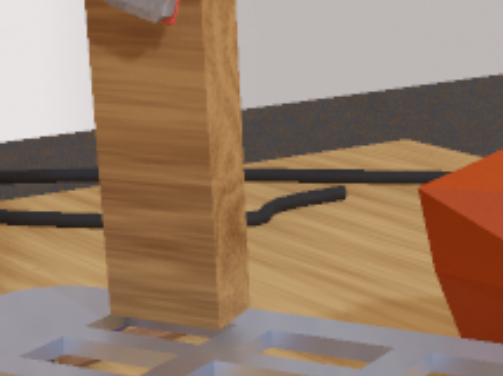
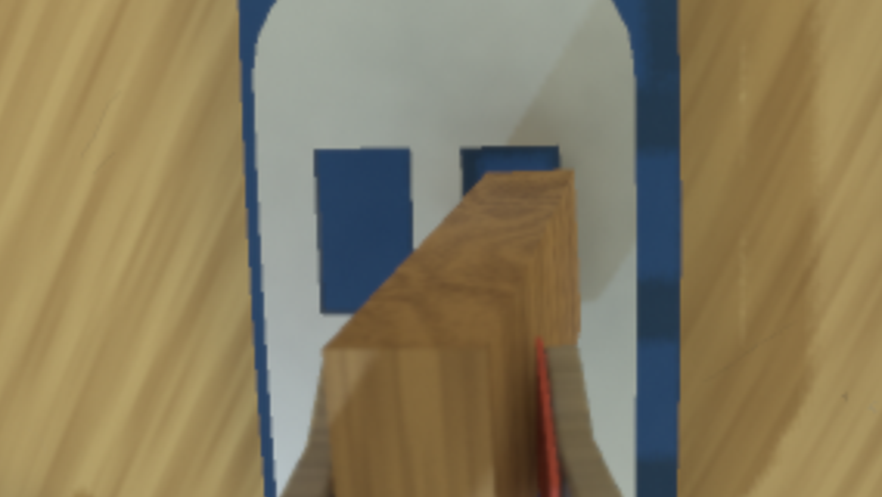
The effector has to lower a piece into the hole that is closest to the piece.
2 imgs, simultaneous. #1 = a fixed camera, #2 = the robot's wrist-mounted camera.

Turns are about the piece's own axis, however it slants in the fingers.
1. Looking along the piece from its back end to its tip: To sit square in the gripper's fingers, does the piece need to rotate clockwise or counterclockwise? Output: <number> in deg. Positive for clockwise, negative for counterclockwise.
+2
